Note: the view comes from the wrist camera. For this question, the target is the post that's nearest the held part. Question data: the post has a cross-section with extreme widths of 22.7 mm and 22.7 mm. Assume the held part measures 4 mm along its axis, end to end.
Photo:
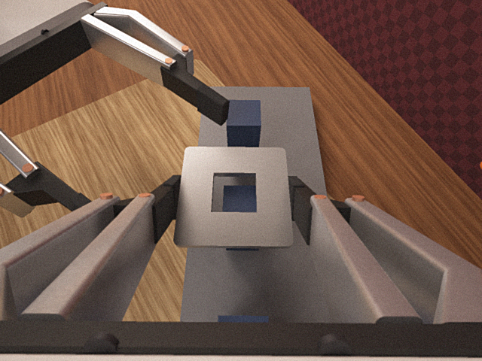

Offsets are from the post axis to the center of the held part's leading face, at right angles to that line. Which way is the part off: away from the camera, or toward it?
away

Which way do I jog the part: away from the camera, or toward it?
toward

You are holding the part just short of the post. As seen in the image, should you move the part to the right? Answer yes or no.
Yes

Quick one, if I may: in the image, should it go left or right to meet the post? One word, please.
right
